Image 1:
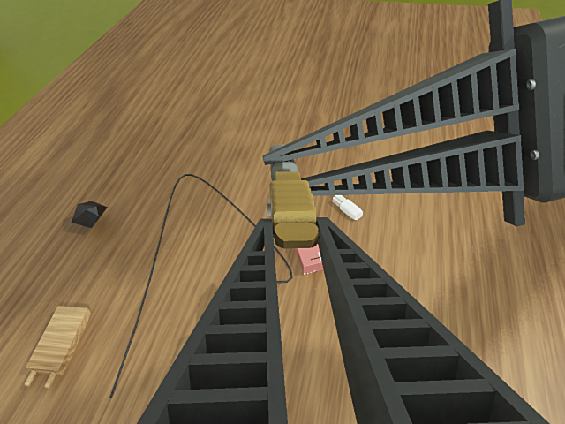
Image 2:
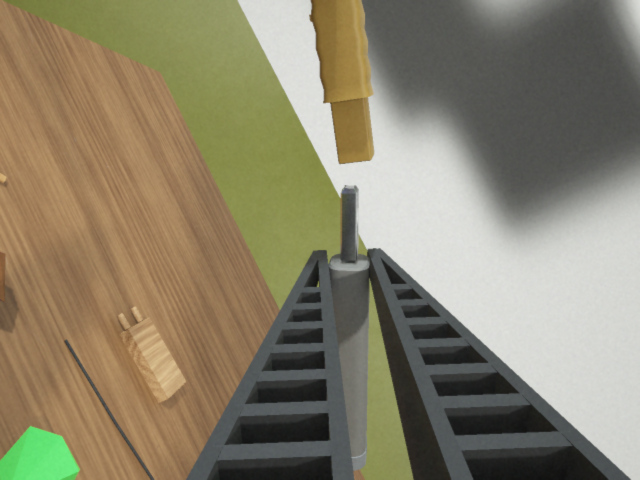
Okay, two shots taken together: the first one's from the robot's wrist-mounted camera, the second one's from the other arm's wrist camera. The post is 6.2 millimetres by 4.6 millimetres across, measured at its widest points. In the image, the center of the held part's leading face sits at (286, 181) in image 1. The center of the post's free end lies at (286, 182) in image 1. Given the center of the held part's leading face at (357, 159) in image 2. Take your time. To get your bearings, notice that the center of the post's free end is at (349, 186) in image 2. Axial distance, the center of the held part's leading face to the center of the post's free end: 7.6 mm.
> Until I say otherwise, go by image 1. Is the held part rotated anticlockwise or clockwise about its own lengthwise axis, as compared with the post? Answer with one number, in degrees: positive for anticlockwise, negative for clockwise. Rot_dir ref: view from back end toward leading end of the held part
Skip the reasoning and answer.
-2

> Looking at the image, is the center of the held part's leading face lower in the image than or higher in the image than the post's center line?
Higher

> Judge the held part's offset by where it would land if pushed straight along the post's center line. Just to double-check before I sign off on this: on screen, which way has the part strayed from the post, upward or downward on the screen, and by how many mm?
Upward, 1.9 mm

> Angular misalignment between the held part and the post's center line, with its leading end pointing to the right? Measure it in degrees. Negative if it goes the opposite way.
-1

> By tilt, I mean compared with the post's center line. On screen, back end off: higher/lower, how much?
Lower, 8°

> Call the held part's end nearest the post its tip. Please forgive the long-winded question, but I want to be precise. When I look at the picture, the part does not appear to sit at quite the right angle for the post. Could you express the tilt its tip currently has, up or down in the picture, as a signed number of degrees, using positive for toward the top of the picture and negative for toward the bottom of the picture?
+8°
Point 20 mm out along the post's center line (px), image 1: (288, 192)
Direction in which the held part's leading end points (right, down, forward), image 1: [-0.05, -0.39, 0.92]
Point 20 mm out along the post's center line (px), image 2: (350, 111)
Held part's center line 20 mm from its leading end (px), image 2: (347, 82)
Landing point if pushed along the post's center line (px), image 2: (356, 186)
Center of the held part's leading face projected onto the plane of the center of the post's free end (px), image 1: (286, 177)
